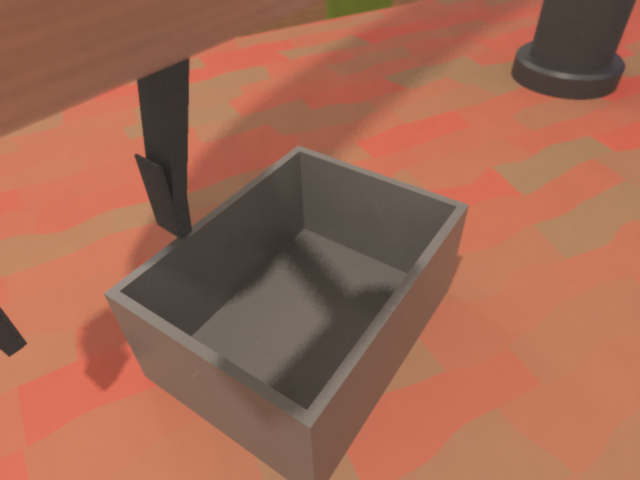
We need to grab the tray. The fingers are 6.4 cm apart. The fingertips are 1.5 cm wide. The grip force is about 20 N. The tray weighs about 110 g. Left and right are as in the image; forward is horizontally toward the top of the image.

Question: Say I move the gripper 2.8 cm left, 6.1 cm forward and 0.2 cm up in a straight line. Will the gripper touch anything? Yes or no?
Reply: No
